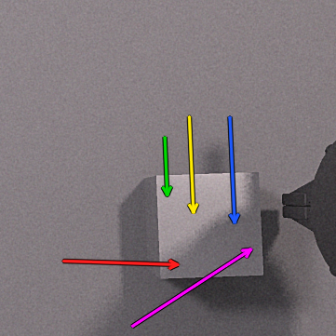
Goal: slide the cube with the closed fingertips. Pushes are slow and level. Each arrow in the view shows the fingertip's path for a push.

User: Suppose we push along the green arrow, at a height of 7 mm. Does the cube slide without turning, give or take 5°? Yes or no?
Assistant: No
